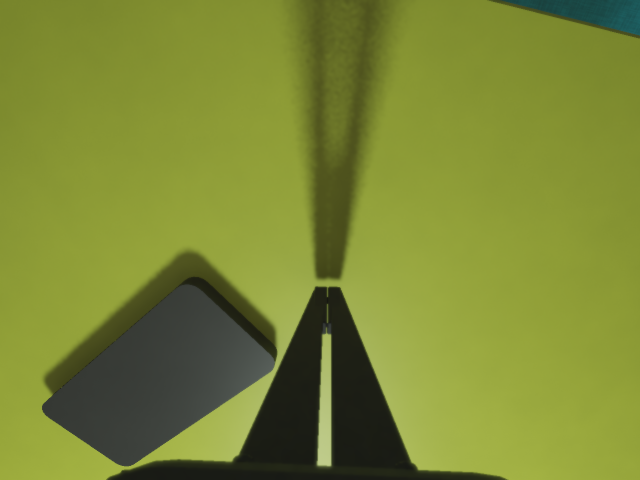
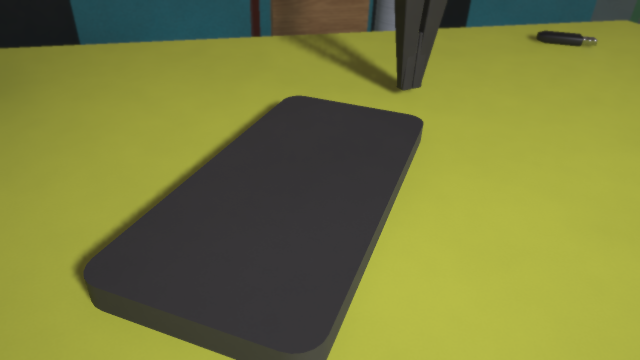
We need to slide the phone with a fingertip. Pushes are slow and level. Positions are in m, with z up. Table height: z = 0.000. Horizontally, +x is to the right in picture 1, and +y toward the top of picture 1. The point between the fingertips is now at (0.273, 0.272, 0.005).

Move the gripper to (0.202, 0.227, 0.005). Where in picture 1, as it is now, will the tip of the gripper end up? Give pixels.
(215, 351)

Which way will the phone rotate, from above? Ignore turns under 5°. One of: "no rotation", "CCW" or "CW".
no rotation

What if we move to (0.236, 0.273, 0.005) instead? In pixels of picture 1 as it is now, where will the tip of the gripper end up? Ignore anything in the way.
(264, 288)

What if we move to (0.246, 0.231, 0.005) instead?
(284, 348)

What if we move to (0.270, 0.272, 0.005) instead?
(323, 291)
